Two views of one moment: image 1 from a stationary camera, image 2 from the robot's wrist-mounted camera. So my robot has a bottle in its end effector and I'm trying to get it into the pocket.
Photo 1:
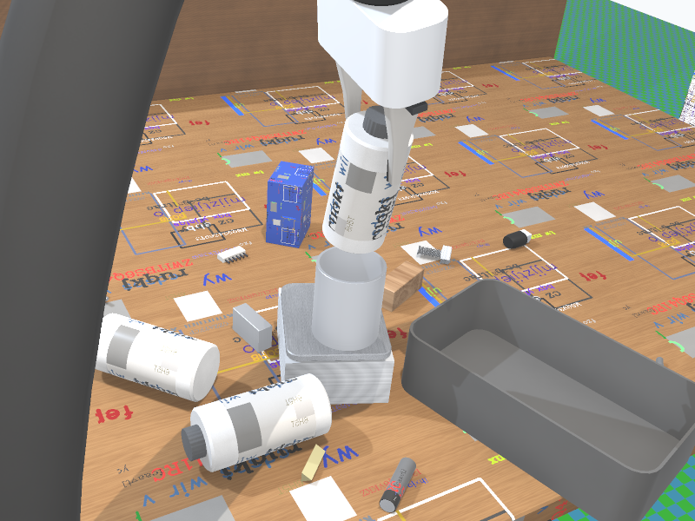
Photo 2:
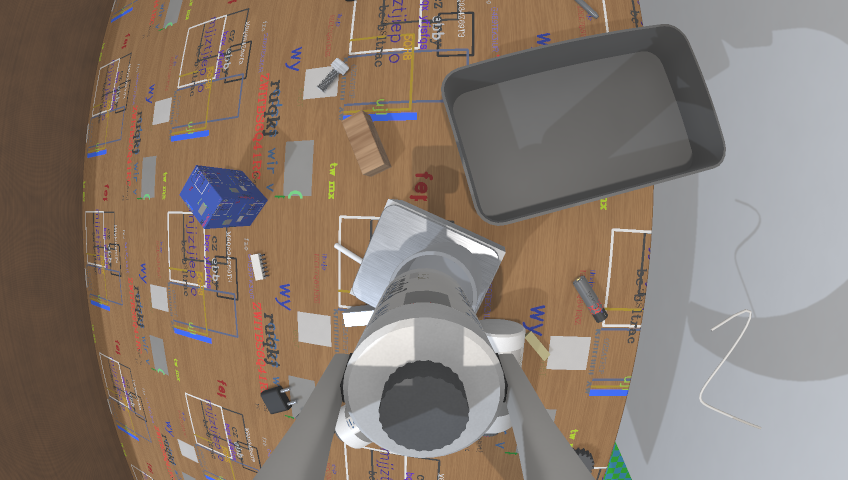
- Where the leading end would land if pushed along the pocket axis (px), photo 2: [433, 299]
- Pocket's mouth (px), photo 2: [431, 296]
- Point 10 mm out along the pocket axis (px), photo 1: [352, 253]
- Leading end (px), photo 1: [353, 233]
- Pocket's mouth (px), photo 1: [351, 263]
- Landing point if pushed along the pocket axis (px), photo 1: [349, 264]
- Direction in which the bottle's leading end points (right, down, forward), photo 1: [-0.19, 0.72, 0.66]

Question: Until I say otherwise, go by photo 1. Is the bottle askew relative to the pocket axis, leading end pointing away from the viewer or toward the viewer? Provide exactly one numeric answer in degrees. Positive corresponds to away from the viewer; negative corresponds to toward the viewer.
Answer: 9
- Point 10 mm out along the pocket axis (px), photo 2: [428, 299]
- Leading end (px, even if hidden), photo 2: [423, 311]

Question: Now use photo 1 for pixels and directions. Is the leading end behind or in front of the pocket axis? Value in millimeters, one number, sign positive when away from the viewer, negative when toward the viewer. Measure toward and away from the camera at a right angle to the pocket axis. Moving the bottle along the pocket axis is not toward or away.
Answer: -2.4

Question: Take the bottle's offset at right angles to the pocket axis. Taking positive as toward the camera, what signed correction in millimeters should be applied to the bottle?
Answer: -2.4 mm
